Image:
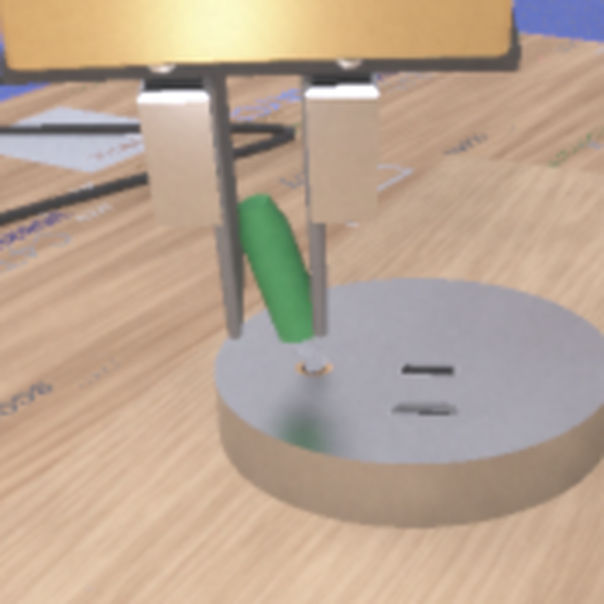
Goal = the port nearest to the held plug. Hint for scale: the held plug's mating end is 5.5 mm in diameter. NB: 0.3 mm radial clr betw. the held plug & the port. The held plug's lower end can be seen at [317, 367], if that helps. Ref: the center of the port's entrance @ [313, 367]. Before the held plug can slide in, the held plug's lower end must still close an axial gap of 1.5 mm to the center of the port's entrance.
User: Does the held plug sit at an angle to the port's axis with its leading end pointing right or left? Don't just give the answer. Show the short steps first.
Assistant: Leading end at [317, 367]
30 mm back along its center line: [275, 258]
If it were straight, that would be at [312, 248]
The difference has a component of 37.6 px left
At about 4.46 px/mm, that's 37.6 / 4.46 = 8.4 mm
Its rear end leans asin(8.4 / 30) = 16° that way, so its leading end points right
Answer: Right
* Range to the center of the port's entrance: 29.5 cm
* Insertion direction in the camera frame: [0.01, 0.93, 0.37]
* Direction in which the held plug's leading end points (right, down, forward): [0.28, 0.85, 0.44]
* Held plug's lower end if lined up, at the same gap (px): [313, 362]
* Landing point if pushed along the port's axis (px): [318, 373]
